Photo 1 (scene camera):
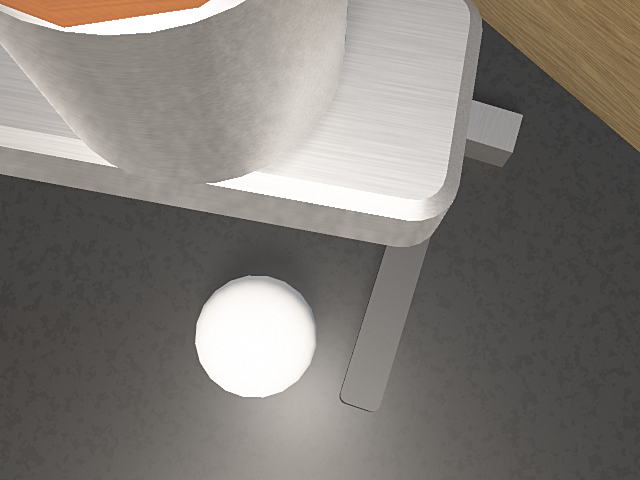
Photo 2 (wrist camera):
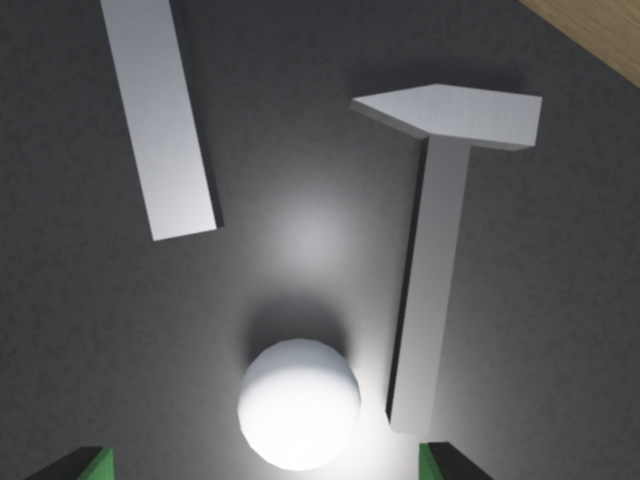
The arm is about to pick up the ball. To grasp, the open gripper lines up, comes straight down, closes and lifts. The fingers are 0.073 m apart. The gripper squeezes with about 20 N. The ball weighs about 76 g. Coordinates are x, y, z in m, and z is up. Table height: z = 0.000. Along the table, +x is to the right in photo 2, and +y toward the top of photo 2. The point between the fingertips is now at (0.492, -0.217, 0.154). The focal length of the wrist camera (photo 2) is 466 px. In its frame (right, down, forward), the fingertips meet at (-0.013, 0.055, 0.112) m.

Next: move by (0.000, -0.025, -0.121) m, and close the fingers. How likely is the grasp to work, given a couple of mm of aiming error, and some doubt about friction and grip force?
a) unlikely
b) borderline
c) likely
b
